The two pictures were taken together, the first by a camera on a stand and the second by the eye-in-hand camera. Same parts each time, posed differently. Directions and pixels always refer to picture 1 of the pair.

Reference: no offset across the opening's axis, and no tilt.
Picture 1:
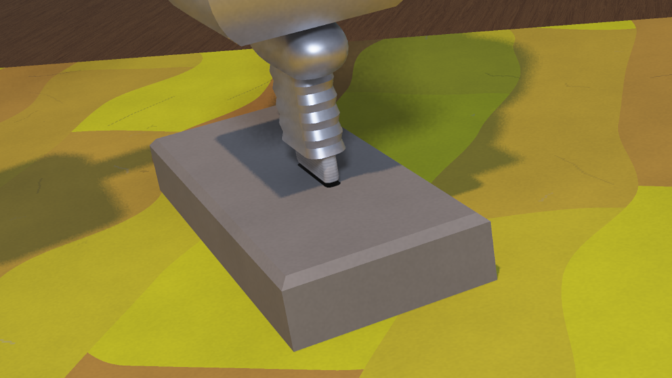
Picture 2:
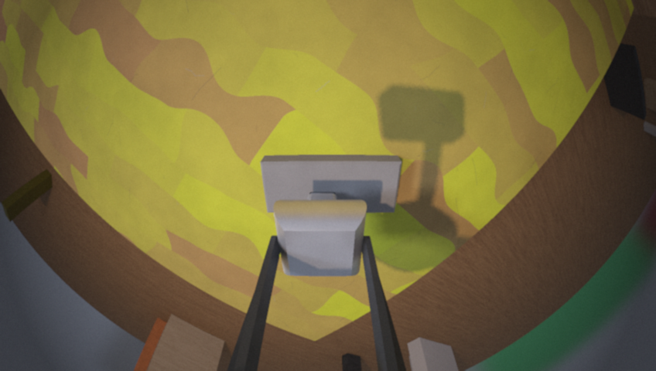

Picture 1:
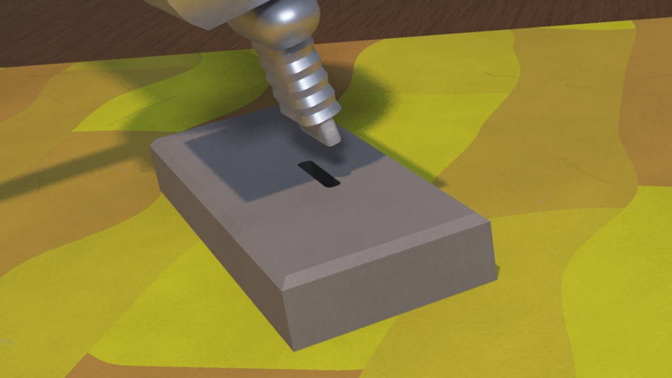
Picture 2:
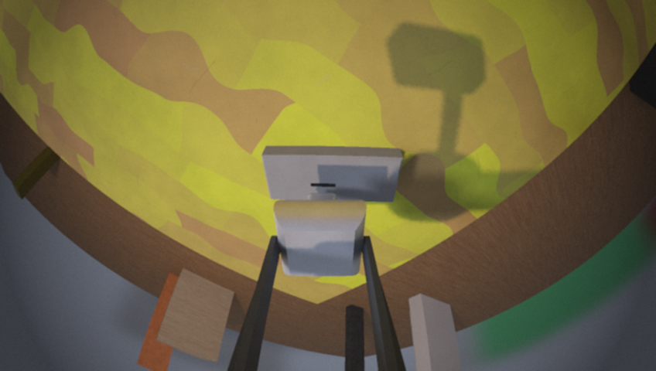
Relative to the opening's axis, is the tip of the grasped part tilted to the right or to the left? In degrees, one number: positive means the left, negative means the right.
-12

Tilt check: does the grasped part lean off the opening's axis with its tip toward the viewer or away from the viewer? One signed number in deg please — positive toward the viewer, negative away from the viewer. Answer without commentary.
-2

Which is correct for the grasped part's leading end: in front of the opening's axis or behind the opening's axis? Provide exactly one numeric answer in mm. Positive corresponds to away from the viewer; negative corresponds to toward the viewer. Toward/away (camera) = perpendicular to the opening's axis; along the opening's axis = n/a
0.7

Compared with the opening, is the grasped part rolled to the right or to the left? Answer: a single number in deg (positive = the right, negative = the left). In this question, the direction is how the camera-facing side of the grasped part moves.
0

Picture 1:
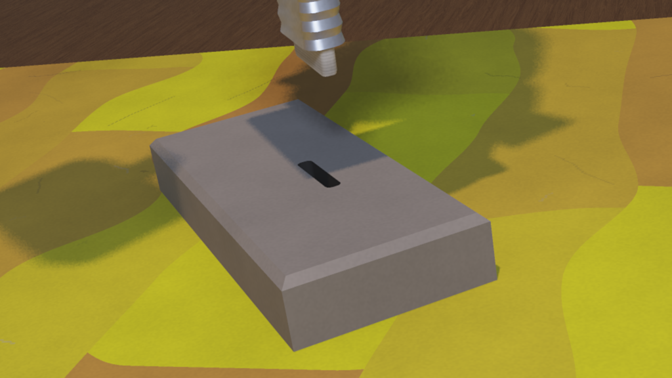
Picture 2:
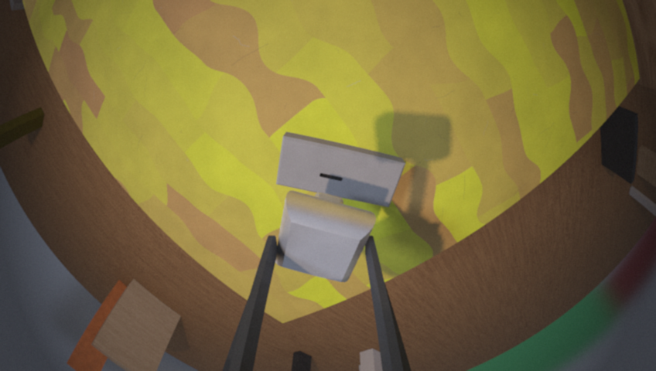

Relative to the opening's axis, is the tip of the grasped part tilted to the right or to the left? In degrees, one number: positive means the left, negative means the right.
1

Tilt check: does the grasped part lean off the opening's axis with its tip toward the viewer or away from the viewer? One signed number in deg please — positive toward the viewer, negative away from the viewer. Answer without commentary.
-4

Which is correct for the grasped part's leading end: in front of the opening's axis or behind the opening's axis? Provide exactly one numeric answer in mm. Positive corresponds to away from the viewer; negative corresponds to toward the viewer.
1.5

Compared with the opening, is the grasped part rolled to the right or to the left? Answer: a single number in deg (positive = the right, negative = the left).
-2
